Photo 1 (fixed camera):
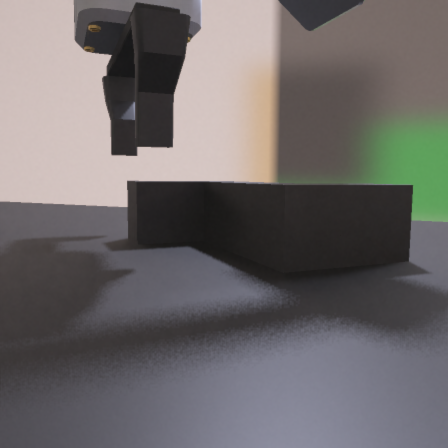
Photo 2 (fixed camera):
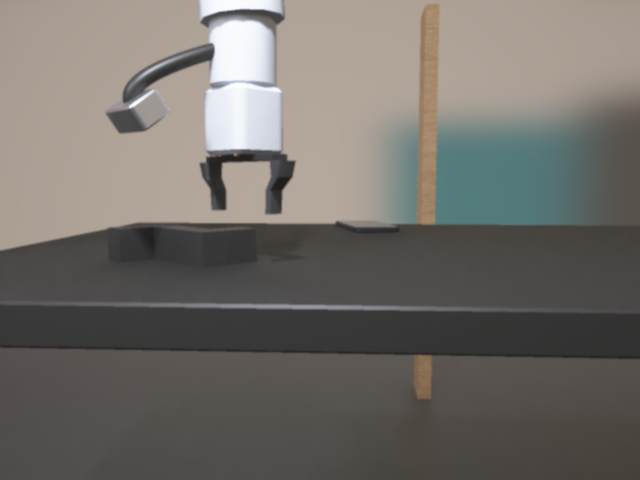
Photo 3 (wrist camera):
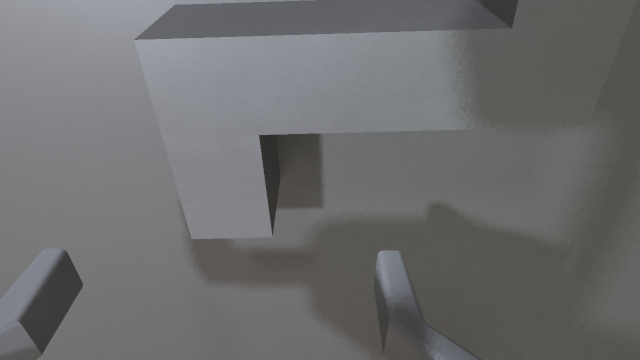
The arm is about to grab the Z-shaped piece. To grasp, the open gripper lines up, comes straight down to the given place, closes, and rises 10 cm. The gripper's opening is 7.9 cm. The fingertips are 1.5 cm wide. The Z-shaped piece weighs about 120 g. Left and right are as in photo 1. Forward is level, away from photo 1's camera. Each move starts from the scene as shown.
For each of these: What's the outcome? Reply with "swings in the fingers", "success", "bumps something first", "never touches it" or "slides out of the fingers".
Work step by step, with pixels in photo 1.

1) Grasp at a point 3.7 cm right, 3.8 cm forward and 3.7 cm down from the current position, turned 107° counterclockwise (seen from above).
Open fingertips: (154, 222) and (261, 215)
Their height above the table: 0.8 cm
Way in: a finger hits the Z-shaped piece at (158, 181).
Answer: bumps something first

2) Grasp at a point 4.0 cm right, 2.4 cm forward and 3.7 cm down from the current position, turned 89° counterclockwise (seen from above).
Open fingertips: (146, 223) and (279, 219)
Their height above the table: 0.8 cm
Way in: a finger hits the Z-shaped piece at (145, 181).
Answer: bumps something first

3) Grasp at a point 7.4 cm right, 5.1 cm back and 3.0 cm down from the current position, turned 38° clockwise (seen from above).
Open fingertips: (284, 236) and (311, 215)
Their height above the table: 1.5 cm
Way in: clear.
The fingers overlap it by 1.6 cm from their tips.
Width at the pads: 4.0 cm
Once gripped, the pads press on it about 20° from head-on.
Weight: about 120 g
Center of mass: (248, 215), 3.7 cm horizontally from the middle of where it's gripped
The pads can hold that.
Answer: success
